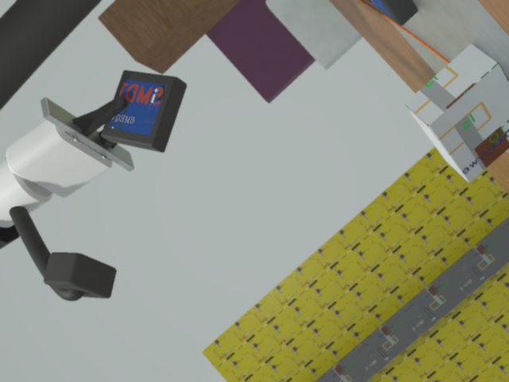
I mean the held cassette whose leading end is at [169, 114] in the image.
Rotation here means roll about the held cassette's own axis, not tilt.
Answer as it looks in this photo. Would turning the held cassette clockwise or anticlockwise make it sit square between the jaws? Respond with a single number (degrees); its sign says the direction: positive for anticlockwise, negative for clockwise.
-5
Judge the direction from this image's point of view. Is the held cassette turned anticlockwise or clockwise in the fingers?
Anticlockwise
